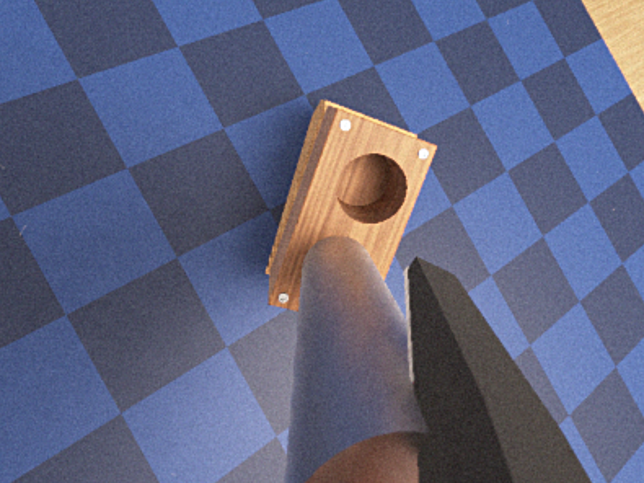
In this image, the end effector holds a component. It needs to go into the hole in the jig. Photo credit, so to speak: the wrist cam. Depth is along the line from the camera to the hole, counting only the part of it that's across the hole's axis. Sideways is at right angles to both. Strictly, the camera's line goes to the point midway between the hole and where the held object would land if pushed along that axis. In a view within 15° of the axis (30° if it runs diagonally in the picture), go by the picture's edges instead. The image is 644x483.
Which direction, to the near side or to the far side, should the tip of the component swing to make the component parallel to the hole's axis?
near side
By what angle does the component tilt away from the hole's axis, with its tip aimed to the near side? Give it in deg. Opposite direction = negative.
-8.9
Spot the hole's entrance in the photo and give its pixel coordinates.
[372, 189]
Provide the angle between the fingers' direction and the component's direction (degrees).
21.3°
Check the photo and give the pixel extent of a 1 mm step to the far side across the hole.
2.1
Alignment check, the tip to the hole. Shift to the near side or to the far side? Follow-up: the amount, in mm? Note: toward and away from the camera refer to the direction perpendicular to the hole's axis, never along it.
near side, 25.4 mm
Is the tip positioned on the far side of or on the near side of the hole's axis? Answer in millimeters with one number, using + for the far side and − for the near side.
+25.4
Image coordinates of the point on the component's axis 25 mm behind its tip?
[341, 287]
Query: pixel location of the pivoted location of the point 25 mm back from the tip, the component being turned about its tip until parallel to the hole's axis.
[345, 295]
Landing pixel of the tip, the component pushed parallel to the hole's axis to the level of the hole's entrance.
[336, 268]
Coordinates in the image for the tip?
[337, 270]
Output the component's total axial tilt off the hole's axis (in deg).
8.9°
